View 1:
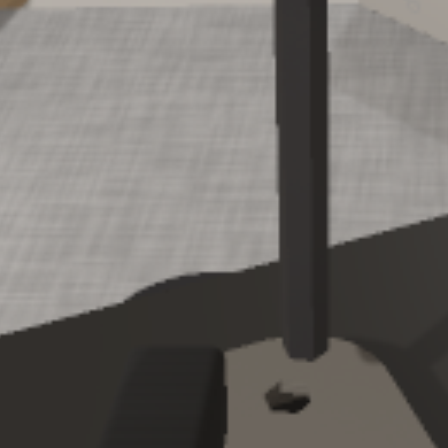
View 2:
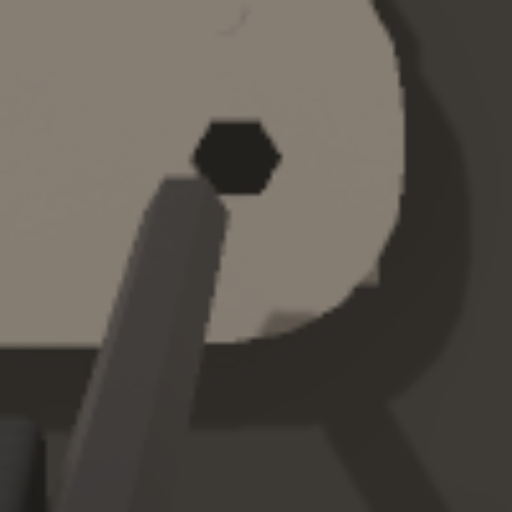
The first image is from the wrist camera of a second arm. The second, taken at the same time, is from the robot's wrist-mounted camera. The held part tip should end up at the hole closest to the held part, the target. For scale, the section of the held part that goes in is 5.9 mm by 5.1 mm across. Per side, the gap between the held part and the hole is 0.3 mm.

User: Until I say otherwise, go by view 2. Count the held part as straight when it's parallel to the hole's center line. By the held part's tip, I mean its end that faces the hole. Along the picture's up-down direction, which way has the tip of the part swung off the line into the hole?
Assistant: Upward

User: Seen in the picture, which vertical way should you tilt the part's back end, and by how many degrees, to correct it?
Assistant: Up, 3.6°

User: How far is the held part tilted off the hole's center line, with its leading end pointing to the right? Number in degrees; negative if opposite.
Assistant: 0.6

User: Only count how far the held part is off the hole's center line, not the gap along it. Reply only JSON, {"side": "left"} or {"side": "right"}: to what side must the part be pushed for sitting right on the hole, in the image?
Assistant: {"side": "right"}

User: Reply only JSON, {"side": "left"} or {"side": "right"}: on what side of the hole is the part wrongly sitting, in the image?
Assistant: {"side": "left"}

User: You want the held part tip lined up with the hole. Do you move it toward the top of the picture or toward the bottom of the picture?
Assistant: Up

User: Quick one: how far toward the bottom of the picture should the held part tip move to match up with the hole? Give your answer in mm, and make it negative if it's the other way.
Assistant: -2.0
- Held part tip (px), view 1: (305, 348)
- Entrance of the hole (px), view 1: (288, 396)
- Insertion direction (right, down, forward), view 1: [0.05, 0.83, 0.55]
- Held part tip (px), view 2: (186, 212)
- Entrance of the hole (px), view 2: (236, 160)
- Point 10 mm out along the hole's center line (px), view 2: (230, 185)
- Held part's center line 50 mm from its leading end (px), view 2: (122, 460)
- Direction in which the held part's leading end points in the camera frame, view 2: [0.01, -0.21, 0.98]
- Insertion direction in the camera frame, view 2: [0.00, -0.15, 0.99]
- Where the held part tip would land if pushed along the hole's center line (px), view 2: (193, 187)
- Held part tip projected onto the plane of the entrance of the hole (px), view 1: (311, 407)

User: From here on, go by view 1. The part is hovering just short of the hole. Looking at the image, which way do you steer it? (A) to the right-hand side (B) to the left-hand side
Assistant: B
